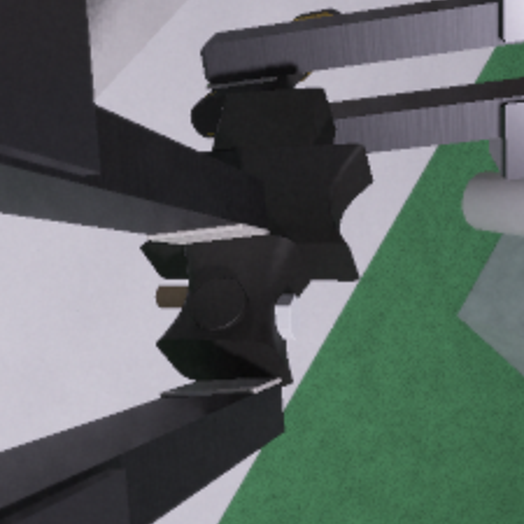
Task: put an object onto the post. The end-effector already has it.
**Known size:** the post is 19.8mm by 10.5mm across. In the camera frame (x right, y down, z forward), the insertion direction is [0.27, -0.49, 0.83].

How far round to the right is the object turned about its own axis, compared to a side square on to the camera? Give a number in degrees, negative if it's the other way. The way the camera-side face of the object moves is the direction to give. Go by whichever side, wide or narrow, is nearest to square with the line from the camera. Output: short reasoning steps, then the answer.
Across its leading end, its midline runs from (234, 115) to (330, 109)
Square to the camera, that would run from (232, 100) to (330, 123)
So it's rolled about 24° to the left
=> -24
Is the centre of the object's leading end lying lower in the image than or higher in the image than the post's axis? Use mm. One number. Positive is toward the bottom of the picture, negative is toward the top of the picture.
-3.6
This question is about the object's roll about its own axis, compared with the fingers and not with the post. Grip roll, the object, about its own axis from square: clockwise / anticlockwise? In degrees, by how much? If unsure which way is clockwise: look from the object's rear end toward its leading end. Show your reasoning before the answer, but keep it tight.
Across its leading end, its midline runs from (234, 115) to (330, 109)
Square in the fingers, that would run from (238, 121) to (327, 102)
So it's rolled about 11° clockwise
=> clockwise, 11°
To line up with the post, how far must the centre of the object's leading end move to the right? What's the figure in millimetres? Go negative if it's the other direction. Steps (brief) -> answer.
Leading end at (281, 112), post at (226, 116)
Gap along the axis ≈ 4.1 mm
Pushed straight on, it lands at (285, 107)
Its miss has a component of 60.1 px to the right
Scale that way ≈ 3.8 px/mm
Offset = 60.1 / 3.8 = 15.8 mm
=> -15.8
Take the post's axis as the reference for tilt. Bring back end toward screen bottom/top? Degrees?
Toward screen top, 30°
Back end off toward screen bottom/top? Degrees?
Toward screen bottom, 30°
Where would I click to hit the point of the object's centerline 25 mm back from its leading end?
(263, 193)
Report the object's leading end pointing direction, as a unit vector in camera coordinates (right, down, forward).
[0.18, -0.86, 0.48]
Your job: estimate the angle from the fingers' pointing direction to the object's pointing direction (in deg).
59°
